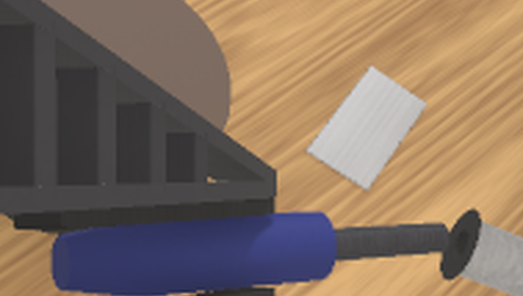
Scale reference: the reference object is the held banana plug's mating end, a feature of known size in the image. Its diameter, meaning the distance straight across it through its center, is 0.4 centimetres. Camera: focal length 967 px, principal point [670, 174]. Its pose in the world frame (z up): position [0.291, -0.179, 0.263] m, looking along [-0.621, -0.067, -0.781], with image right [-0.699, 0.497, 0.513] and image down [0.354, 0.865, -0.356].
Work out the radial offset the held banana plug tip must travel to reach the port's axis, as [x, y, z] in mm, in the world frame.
[0.1, 0.1, 0.0]
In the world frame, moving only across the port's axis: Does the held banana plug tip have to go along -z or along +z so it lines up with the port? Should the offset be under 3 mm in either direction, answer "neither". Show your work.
Move down in the image ≈ 0.1 mm, along [0.66, 0.63, -0.40]
Move farther from the camera ≈ 0.0 mm, along [-0.16, -0.40, -0.90]
z: 0.1 × -0.4 + 0.0 × -0.9 = 0.0 mm
Answer: neither
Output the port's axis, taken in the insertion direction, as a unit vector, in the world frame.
[-0.73, 0.66, -0.17]
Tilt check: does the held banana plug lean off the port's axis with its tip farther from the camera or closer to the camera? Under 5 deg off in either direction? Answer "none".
Farther
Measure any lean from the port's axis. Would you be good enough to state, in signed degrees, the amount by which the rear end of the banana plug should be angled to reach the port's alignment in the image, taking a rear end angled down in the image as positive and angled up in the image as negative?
-20°
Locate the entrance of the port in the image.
[460, 244]
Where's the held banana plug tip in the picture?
[444, 237]
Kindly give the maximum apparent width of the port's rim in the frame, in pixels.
32 px
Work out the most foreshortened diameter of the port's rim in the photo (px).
12 px
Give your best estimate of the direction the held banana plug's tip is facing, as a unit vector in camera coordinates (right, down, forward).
[0.65, -0.01, 0.76]
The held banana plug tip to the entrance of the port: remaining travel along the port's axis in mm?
2.5 mm
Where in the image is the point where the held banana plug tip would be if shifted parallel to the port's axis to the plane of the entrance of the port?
[460, 243]
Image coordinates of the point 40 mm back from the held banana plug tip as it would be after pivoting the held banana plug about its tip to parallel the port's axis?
[123, 114]
